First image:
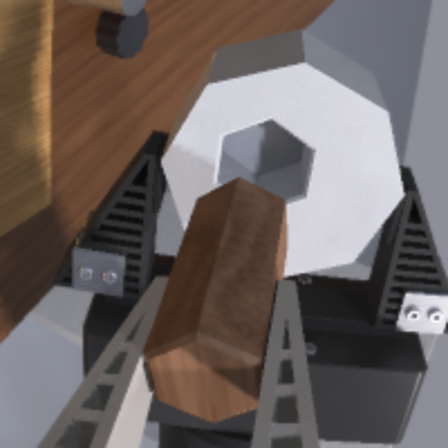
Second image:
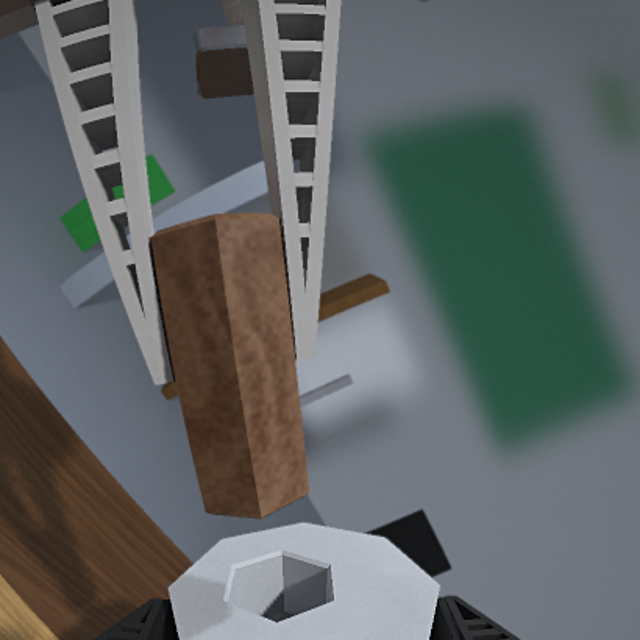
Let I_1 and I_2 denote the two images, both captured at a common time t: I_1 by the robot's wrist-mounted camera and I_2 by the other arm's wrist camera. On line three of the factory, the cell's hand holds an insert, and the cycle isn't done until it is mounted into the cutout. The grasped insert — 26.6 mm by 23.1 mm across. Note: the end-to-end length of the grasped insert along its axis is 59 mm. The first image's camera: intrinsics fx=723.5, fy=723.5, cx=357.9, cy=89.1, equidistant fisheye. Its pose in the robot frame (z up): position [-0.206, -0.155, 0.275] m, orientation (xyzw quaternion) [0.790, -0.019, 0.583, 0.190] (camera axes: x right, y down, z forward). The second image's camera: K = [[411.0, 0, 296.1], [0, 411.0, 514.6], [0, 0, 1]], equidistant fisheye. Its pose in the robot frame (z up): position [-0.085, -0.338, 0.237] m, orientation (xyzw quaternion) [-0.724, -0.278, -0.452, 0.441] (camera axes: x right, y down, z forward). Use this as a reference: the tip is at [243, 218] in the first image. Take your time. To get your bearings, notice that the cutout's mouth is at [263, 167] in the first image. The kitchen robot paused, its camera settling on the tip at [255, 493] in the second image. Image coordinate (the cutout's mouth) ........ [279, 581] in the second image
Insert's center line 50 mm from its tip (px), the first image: [212, 351]
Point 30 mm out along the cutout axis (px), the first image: [261, 218]
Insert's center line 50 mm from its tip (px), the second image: [219, 270]
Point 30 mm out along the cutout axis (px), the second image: [274, 477]
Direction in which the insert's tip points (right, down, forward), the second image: [0.10, 0.85, 0.52]
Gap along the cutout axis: 27.1 mm
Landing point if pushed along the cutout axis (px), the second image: [262, 587]
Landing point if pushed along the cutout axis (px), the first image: [247, 171]

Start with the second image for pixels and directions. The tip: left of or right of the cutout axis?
Left

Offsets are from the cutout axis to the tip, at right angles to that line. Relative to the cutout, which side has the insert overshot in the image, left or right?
Left

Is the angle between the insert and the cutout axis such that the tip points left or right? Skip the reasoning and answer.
Right

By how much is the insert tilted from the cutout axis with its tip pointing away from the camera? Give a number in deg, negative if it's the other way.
+4

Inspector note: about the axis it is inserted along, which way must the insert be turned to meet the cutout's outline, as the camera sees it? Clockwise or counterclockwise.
clockwise

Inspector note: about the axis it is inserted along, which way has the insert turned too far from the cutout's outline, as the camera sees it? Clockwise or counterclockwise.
counterclockwise
